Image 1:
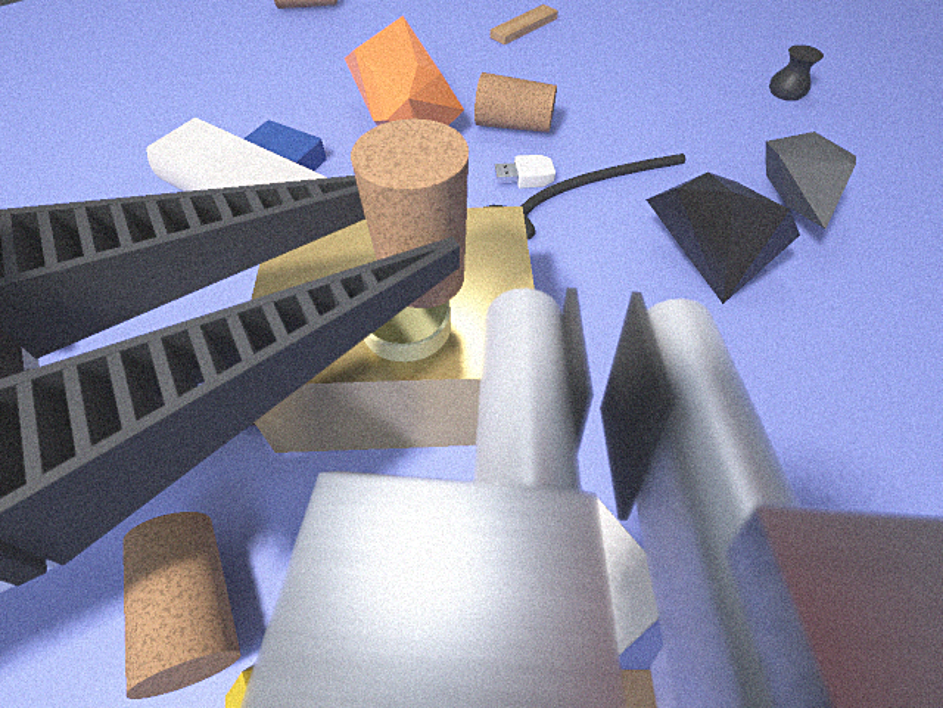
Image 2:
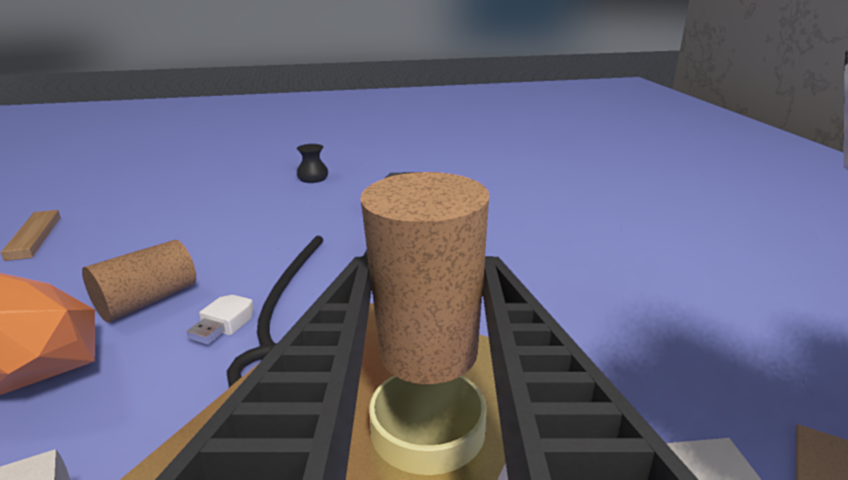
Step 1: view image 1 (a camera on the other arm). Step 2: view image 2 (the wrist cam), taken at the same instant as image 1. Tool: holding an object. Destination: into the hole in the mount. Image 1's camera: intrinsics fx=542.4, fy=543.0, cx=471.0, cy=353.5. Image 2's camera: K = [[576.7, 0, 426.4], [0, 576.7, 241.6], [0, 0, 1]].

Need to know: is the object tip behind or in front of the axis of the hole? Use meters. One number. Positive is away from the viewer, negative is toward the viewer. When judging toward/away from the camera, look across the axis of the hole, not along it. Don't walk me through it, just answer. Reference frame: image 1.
0.003
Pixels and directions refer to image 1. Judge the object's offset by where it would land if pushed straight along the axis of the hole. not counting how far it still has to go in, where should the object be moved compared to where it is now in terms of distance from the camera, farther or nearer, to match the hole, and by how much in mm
nearer, 3 mm
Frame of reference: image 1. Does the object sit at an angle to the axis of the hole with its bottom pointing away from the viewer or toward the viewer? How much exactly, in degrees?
Toward, 1.2 deg
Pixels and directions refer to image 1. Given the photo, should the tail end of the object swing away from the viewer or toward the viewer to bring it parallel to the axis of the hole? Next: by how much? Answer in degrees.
Toward, 1.2 deg
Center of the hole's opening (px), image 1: [404, 308]
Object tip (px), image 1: [423, 277]
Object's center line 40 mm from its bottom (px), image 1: [411, 167]
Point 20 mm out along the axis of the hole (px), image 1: [398, 265]
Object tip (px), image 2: [428, 351]
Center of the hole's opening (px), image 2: [427, 404]
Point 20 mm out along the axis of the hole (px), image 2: [428, 342]
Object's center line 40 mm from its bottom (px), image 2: [425, 212]
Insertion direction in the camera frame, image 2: [0.00, 0.89, 0.45]
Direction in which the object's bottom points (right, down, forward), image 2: [0.02, 0.89, 0.46]
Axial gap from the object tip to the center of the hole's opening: 0.011 m
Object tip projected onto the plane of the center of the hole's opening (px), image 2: [428, 384]
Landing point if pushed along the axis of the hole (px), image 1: [425, 300]
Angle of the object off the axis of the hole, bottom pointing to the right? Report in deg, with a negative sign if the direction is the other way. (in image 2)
1.3
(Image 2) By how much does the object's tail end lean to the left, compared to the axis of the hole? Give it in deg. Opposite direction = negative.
1.3
